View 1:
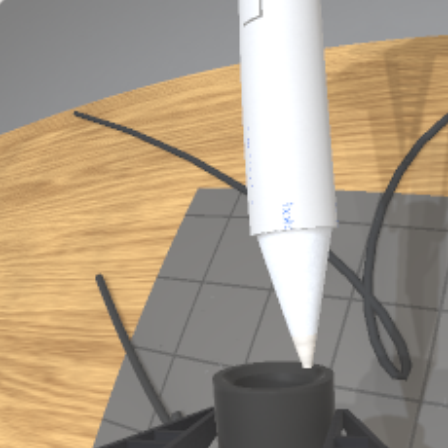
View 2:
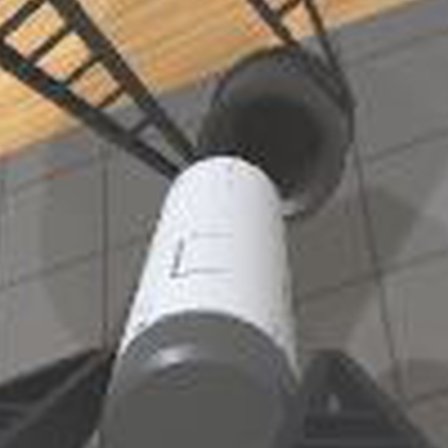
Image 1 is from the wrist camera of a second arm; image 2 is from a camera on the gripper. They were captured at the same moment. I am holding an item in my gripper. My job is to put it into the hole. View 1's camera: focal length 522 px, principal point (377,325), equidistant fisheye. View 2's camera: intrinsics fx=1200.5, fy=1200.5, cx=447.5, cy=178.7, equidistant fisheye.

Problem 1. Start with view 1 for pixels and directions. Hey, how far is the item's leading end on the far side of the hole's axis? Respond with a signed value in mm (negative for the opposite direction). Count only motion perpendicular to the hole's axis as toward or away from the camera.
-3.4

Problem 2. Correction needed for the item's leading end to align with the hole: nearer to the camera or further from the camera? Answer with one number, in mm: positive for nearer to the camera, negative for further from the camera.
-3.4

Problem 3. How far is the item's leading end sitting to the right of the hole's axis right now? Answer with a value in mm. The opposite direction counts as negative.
7.7

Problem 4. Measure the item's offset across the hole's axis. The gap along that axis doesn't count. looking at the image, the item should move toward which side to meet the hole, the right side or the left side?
the left side

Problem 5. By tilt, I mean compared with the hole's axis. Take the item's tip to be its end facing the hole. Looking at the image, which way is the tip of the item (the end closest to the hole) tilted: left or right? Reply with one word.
right

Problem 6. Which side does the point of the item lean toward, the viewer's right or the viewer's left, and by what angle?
The viewer's right, 5°

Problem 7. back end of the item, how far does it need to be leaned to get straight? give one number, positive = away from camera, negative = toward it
-3°

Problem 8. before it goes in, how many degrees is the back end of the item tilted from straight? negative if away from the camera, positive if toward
-3°
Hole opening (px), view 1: (273,374)
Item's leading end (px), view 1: (307,367)
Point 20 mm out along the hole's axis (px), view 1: (270,285)
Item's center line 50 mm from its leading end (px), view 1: (287,138)
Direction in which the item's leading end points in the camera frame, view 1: [0.09, 0.99, 0.12]
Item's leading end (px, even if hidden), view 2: (227,176)
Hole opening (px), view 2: (270,155)
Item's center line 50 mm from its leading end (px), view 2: (219,251)
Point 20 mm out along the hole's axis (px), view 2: (261,182)
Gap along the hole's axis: 2.2 mm
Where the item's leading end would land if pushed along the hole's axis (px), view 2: (229,173)
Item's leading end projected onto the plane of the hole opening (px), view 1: (307,377)

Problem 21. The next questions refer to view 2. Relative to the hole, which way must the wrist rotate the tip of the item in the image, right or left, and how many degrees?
Right, 5 degrees
